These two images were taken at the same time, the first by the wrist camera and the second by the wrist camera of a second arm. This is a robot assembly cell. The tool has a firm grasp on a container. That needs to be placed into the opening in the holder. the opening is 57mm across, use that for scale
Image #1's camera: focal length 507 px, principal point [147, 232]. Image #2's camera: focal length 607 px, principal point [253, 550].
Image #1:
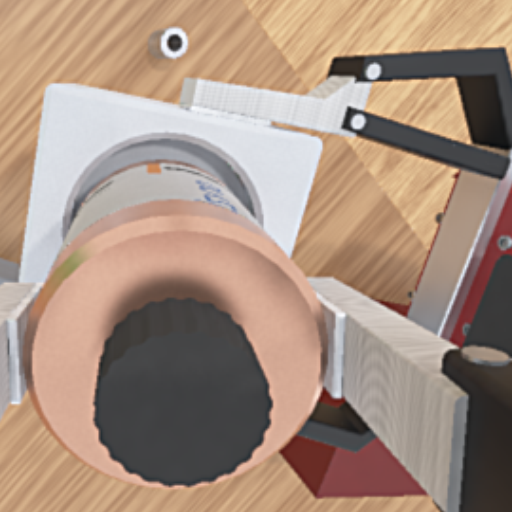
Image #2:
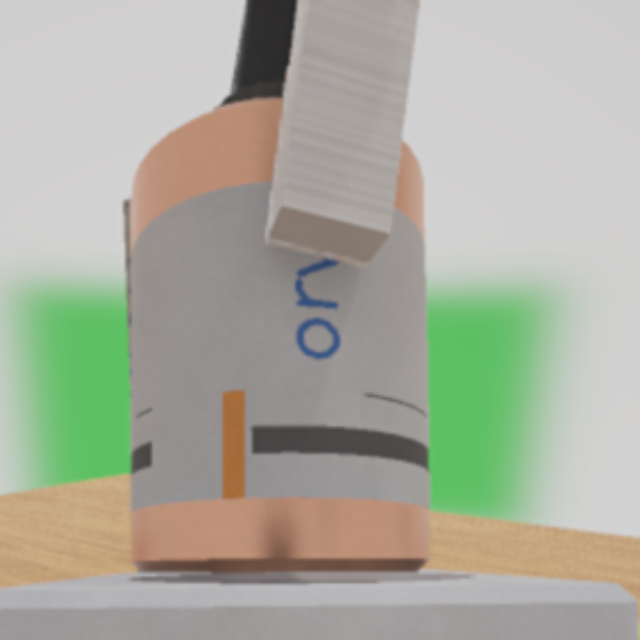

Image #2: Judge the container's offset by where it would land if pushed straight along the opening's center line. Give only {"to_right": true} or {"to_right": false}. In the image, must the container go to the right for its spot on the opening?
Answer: {"to_right": true}
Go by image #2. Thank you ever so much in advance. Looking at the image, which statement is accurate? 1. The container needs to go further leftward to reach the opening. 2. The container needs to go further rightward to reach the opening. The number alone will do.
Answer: 2
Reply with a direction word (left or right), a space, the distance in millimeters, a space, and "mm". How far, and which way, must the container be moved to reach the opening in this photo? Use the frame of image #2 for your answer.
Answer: right 3.6 mm
